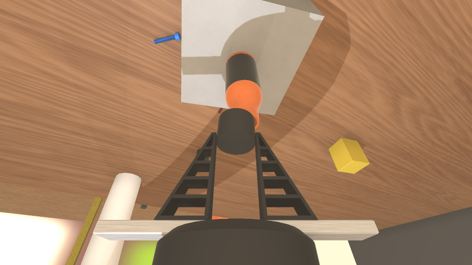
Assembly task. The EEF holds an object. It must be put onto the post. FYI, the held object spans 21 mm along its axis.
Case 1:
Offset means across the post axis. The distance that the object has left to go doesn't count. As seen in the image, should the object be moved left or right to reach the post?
Right

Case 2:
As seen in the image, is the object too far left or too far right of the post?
Too far left

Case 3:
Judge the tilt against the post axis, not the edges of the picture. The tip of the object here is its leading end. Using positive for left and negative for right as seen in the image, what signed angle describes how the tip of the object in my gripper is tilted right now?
-4°

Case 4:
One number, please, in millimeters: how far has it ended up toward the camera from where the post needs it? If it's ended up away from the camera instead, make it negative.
+5.1 mm

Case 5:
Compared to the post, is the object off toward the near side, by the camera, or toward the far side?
Toward the near side, 5.1 mm.

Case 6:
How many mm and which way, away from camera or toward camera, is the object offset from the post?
5.1 mm toward the camera.
